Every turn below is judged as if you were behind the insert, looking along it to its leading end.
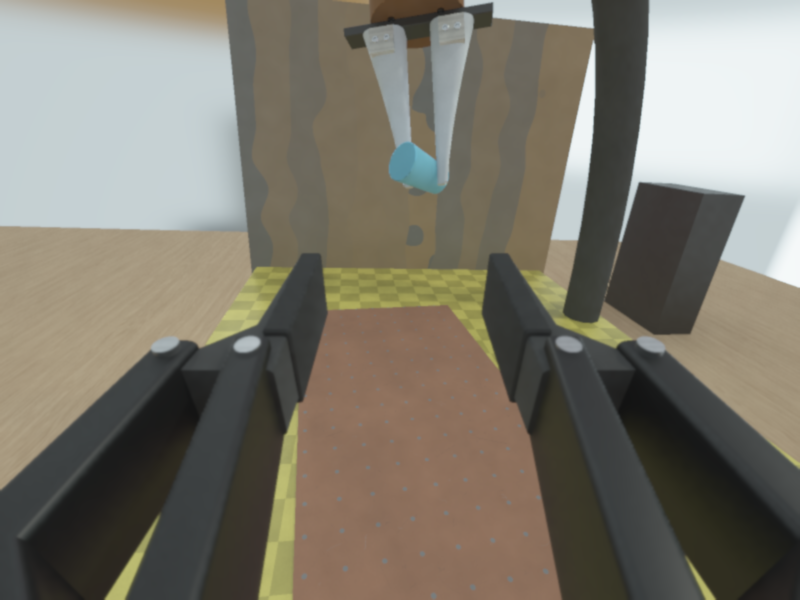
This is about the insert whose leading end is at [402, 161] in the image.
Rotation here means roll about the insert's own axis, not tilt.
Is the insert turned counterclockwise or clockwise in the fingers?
counterclockwise
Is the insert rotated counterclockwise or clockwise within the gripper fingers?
counterclockwise
